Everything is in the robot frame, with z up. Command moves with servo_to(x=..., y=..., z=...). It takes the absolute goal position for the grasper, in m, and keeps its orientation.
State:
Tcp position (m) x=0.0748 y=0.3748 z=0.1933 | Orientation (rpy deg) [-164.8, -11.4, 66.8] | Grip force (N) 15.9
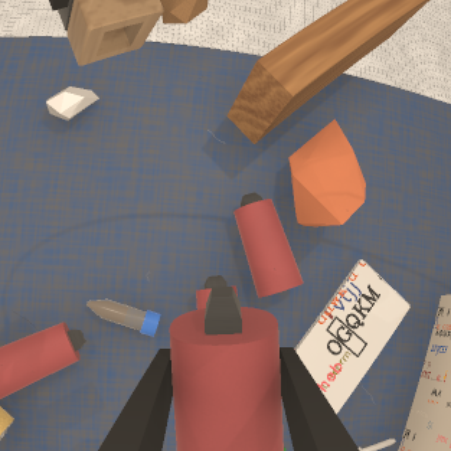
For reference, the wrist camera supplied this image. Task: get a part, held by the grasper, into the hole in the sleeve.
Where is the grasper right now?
x=0.0748 y=0.3748 z=0.1933

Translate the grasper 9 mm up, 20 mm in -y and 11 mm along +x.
servo_to(x=0.0858, y=0.3548, z=0.2023)
